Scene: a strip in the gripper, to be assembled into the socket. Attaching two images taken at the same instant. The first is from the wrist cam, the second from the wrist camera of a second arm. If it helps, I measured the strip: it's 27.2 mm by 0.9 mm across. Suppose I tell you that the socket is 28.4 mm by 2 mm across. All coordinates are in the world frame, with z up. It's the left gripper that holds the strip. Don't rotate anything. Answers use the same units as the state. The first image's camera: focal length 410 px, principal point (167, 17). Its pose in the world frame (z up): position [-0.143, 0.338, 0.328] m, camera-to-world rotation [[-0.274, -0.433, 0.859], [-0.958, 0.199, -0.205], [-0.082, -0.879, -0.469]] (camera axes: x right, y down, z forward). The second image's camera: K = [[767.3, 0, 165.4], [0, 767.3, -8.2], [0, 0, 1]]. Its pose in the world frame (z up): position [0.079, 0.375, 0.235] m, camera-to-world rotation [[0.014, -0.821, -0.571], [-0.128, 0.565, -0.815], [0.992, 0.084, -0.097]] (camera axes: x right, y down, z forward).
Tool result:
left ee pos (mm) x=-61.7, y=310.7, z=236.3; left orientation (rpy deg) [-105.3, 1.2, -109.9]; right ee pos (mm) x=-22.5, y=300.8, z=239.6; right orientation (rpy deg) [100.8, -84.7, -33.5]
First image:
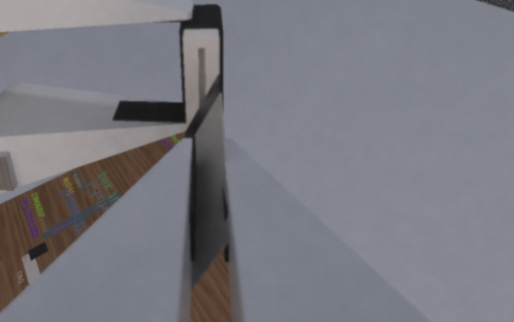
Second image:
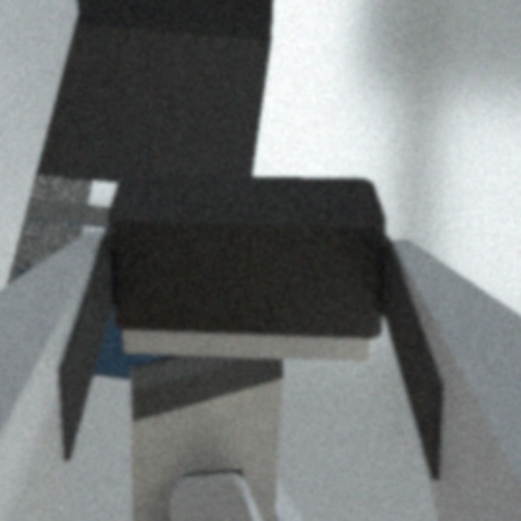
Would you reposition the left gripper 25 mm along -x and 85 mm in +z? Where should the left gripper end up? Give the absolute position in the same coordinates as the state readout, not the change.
x=-86.7, y=310.7, z=321.3
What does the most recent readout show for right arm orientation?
[100.8, -84.7, -33.5]
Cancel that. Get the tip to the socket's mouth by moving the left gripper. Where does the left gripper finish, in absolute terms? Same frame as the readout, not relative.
x=-58.5, y=309.2, z=241.7
